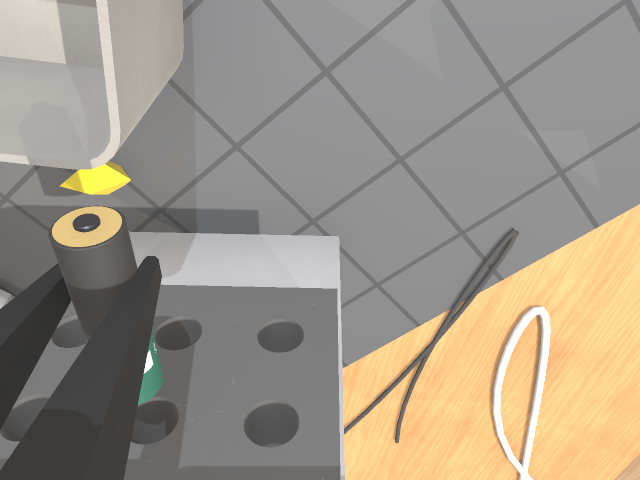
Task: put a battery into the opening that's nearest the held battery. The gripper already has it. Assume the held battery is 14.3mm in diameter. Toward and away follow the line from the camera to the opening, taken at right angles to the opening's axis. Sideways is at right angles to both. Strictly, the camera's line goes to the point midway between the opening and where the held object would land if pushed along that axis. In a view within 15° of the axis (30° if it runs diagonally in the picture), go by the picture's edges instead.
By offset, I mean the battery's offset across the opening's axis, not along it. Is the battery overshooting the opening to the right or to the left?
left
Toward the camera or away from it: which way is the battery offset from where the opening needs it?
Away
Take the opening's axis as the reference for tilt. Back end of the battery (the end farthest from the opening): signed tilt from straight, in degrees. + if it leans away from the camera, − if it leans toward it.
-3°
